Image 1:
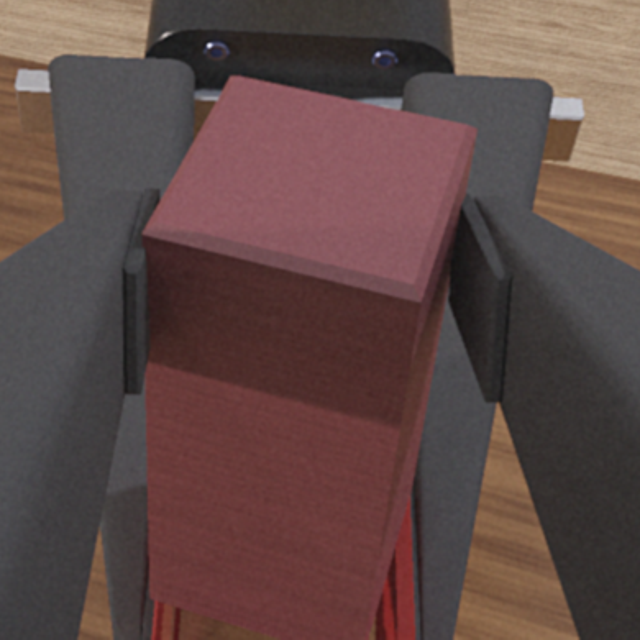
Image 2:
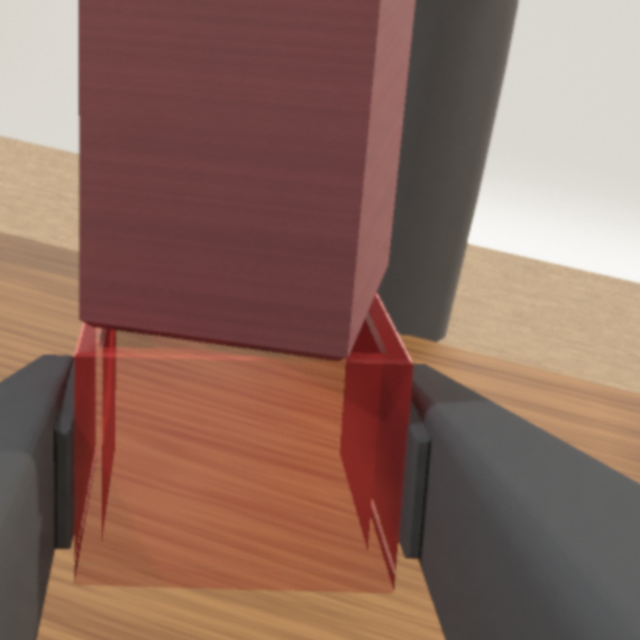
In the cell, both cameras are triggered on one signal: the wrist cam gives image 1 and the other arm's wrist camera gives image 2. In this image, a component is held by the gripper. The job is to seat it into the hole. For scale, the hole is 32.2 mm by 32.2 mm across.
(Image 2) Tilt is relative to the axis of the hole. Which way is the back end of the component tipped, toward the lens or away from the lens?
Toward the lens
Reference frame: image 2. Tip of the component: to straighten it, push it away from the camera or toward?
Toward
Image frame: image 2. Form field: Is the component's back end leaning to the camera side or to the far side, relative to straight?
The back end leans 7° to the camera side.
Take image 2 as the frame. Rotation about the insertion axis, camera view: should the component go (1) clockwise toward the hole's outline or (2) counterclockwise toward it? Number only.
2
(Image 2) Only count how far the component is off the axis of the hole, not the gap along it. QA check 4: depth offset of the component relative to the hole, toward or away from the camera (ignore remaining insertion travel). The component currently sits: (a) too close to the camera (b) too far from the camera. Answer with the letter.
a
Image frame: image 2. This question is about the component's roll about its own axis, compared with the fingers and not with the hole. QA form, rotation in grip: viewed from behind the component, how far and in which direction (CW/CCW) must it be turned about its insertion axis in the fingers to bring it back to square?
17° CCW
